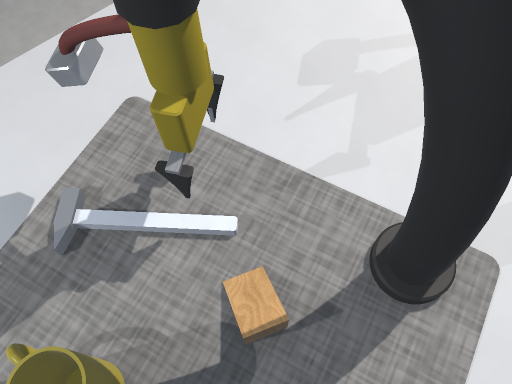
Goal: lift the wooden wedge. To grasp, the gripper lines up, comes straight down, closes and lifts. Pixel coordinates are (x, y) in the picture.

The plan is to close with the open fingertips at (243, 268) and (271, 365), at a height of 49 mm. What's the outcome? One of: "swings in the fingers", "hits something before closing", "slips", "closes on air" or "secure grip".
closes on air
